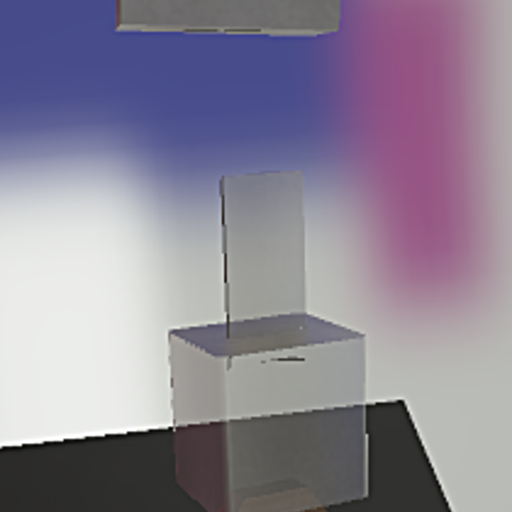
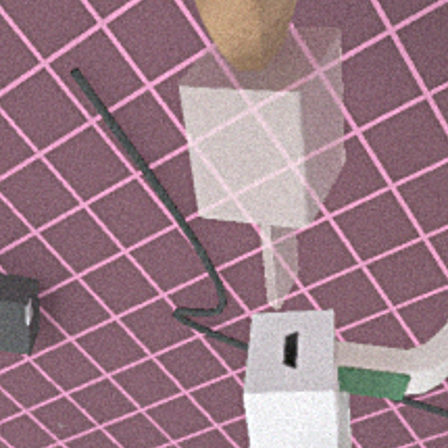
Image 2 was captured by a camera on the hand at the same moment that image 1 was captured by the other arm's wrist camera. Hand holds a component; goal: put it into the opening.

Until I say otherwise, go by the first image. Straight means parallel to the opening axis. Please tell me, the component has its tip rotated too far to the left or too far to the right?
Too far to the left.
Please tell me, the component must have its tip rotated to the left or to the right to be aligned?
To the right.
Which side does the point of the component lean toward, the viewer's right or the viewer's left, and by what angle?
The viewer's left, 4°
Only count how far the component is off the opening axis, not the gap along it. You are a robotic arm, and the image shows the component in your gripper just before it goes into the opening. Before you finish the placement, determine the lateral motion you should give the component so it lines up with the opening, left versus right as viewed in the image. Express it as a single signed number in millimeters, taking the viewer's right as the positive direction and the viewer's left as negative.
-3.8 mm
